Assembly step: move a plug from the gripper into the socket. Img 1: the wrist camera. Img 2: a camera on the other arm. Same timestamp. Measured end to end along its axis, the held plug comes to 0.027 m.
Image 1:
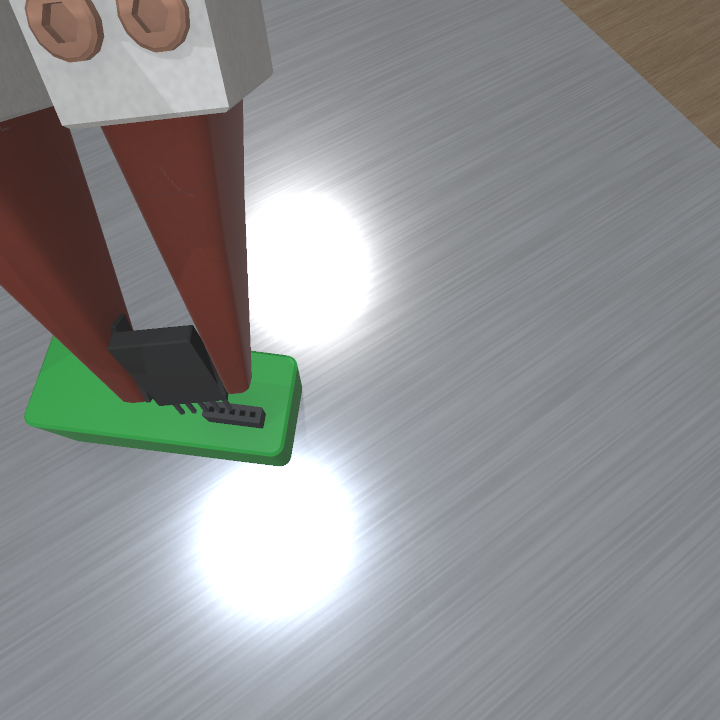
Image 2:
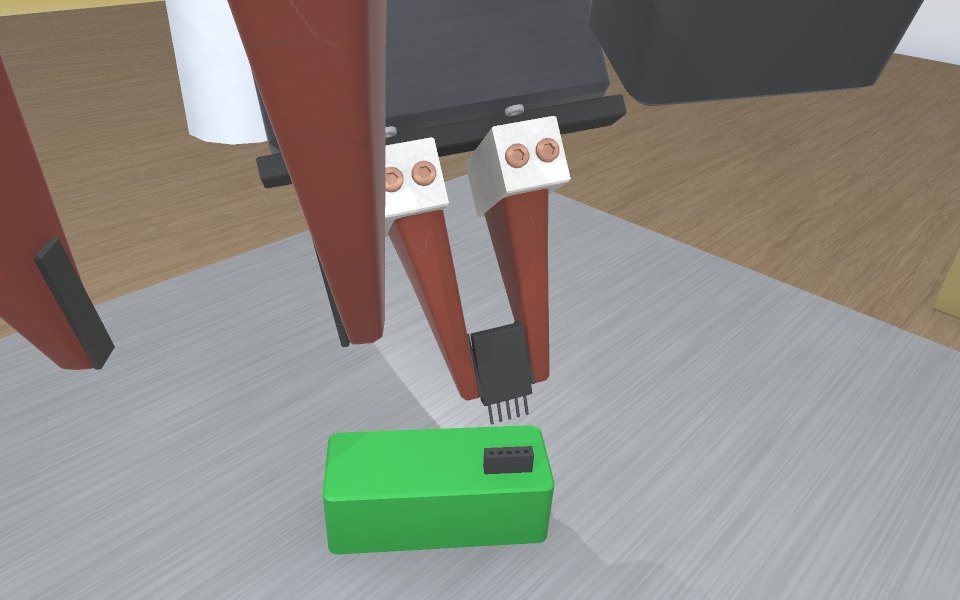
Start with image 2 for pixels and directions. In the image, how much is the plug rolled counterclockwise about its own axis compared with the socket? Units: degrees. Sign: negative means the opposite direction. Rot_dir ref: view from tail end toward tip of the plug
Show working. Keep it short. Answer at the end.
Across its tip, its midline runs from (490, 424) to (528, 413)
Matched to the socket, that would run from (490, 422) to (529, 415)
So it's rolled about 10° counterclockwise
=> 10
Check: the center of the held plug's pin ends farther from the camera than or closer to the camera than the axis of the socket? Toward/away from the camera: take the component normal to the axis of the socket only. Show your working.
Image 2: tip at (509, 418), socket at (509, 451)
Image 1: tip at (206, 410), socket at (232, 411)
Let g be the gap along the axis, d the offset away from image 2's camera, and s the offset to the right in image 2
s ≈ -0.7 mm
In image 2 it looks 8.8 mm out along the axis: 0.72 g + 0.7 d = 8.8
In image 1 it looks -3.8 mm across the axis (right is positive): 0.88 d + 0.47 s = -3.8
Solving: g = 16.1 mm, d = -3.9 mm
=> closer
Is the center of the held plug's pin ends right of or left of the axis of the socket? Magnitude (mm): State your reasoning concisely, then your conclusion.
Tip at (509, 418), socket at (509, 451)
Gap along the axis ≈ 16.1 mm
Pushed straight in, it lands at (506, 461)
Its miss has a component of 2.3 px left
Scale that way ≈ 3.47 px/mm
Offset = 2.3 / 3.47 = 0.7 mm
=> left, 0.7 mm
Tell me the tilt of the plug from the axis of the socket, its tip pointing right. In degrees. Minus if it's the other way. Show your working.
Tip at (509, 418)
20 mm back along its center line: (500, 352)
If it were straight, that would be at (514, 360)
The difference has a component of 15.5 px left
At about 3.82 px/mm, that's 15.5 / 3.82 = 4.1 mm
Its tail end leans asin(4.1 / 20) = 12° that way, so its tip points right
=> 12
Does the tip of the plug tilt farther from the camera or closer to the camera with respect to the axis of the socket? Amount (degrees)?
closer, 11 degrees
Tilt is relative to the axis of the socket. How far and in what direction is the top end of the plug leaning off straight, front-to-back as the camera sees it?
11° away from the camera
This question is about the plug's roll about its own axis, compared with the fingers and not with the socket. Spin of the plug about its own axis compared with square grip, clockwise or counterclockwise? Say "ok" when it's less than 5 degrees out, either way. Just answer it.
ok
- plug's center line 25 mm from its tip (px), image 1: (154, 342)
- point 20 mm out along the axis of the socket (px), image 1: (212, 390)
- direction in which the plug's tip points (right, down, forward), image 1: [0.08, 0.55, 0.83]
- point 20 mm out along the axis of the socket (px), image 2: (513, 399)
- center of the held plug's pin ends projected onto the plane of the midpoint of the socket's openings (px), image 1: (223, 425)
